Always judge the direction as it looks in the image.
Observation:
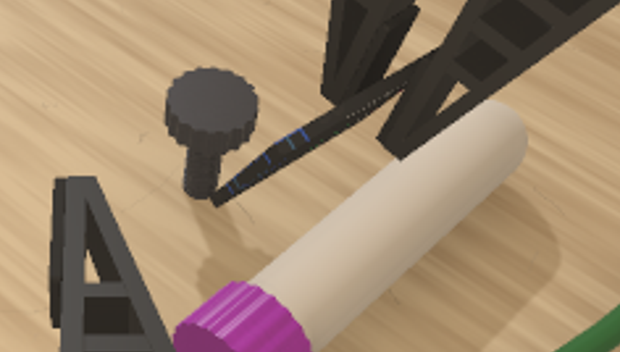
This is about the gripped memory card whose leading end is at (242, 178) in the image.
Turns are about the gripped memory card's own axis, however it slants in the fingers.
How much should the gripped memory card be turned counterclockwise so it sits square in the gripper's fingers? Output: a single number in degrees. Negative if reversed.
18
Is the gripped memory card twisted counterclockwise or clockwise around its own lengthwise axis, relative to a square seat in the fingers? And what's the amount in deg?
clockwise, 18 degrees
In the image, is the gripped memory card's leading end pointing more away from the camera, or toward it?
toward
